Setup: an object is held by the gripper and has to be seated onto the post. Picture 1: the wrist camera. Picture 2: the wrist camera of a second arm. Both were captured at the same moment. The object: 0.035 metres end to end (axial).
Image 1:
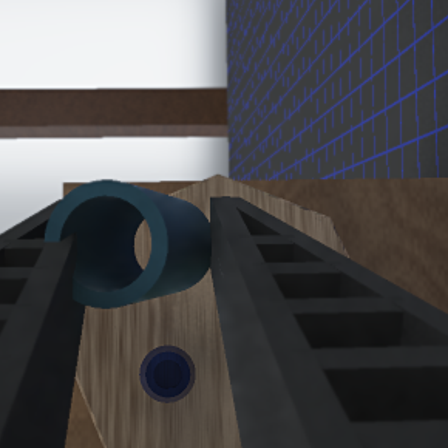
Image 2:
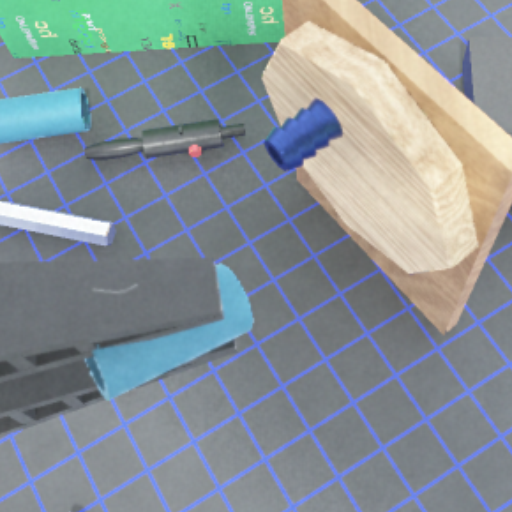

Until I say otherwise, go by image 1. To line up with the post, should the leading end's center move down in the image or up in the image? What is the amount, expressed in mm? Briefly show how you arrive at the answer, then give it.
Leading end at (168, 245), post at (168, 374)
Gap along the axis ≈ 31.0 mm
Pushed straight on, it lands at (165, 264)
Its miss has a component of 109.5 px up in the image
Scale that way ≈ 4.7 px/mm
Offset = 109.5 / 4.7 = 23.3 mm
So: Down, 23.3 mm
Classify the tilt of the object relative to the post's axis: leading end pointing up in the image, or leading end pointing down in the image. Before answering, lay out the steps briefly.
Leading end at (168, 245)
30 mm back along its center line: (117, 244)
If it were straight, that would be at (172, 214)
The difference has a component of 28.1 px down in the image
At about 7.14 px/mm, that's 28.1 / 7.14 = 3.9 mm
Its back end leans asin(3.9 / 30) = 7° that way, so its leading end points up in the image
So: Up
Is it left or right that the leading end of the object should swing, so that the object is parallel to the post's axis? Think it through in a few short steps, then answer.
Leading end at (168, 245)
30 mm back along its center line: (117, 244)
If it were straight, that would be at (172, 214)
The difference has a component of 55.3 px left
At about 7.25 px/mm, that's 55.3 / 7.25 = 7.6 mm
Its back end leans asin(7.6 / 30) = 15° that way, so its leading end points right
So: Left
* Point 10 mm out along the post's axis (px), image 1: (169, 375)
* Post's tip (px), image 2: (275, 155)
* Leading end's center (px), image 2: (234, 297)
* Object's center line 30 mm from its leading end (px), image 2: (115, 353)
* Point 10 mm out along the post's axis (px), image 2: (244, 178)
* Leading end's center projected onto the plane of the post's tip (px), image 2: (335, 219)
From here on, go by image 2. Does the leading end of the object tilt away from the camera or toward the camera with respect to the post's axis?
Away
